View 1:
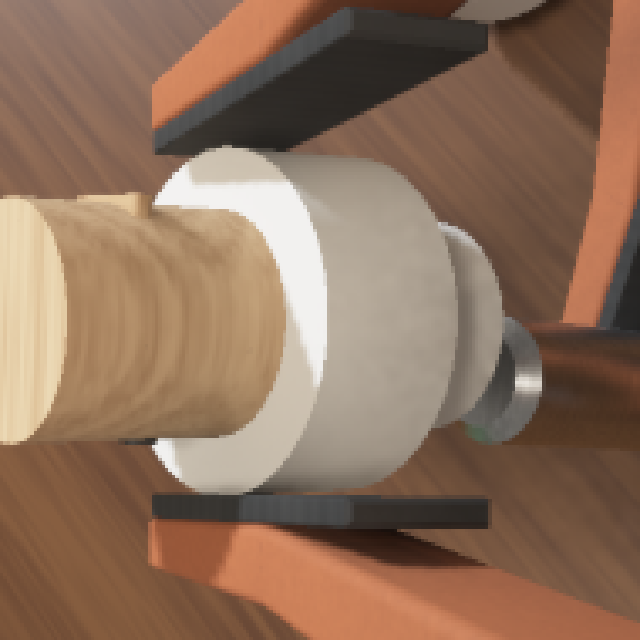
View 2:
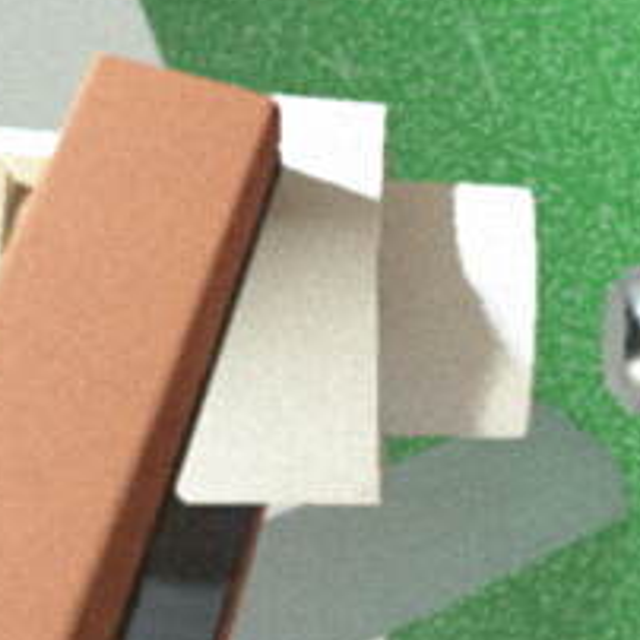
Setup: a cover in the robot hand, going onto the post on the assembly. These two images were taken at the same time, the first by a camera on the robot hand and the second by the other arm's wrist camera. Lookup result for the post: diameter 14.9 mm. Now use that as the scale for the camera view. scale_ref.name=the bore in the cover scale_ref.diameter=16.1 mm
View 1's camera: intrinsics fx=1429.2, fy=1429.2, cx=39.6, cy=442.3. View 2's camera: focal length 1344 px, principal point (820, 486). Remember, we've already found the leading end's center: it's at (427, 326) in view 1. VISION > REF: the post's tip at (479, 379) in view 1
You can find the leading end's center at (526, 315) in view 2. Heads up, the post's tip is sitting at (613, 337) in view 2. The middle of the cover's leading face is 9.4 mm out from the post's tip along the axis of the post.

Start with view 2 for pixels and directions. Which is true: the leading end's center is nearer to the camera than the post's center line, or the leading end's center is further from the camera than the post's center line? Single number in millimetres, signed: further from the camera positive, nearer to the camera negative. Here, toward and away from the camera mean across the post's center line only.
-5.2
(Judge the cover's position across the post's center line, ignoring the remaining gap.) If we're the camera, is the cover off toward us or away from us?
toward us
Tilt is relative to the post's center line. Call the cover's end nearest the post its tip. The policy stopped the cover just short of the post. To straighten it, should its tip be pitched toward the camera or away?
Its tip should be pitched away from the camera.
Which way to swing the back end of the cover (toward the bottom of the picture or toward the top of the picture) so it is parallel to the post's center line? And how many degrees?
1 degree up
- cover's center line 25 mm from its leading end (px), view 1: (245, 323)
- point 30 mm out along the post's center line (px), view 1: (274, 362)
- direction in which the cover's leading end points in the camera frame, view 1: [0.88, -0.03, 0.47]
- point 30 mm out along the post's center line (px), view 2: (291, 319)
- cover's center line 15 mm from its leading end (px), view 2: (358, 307)
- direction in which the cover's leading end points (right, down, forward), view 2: [0.96, 0.01, 0.29]
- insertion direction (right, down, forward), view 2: [0.94, 0.02, 0.35]
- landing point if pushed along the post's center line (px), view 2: (625, 321)
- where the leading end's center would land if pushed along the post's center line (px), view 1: (487, 332)
